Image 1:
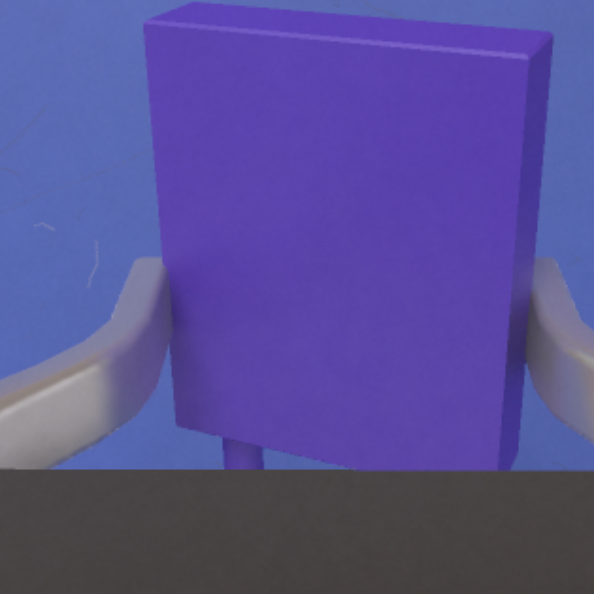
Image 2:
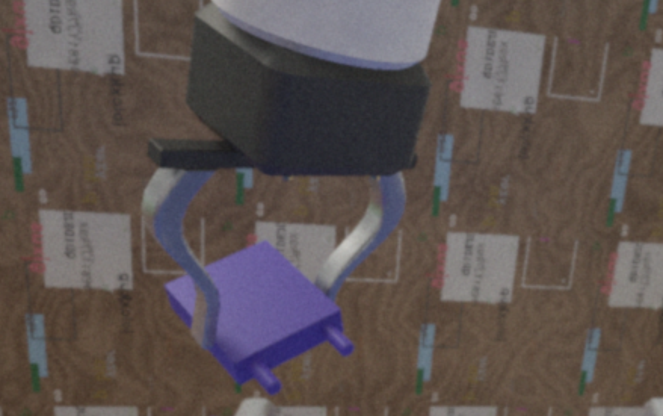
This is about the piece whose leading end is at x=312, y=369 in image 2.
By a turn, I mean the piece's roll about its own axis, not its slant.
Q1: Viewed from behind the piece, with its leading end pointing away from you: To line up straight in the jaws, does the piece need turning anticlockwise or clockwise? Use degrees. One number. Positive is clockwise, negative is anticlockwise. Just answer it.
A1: -22.1
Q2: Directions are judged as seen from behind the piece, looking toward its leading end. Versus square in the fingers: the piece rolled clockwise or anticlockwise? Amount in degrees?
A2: Clockwise, 22.1°
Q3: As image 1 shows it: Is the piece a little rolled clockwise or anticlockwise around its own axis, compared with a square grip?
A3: Clockwise
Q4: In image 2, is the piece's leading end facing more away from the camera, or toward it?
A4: Toward
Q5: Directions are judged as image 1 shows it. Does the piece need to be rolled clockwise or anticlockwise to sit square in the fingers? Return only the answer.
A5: Anticlockwise
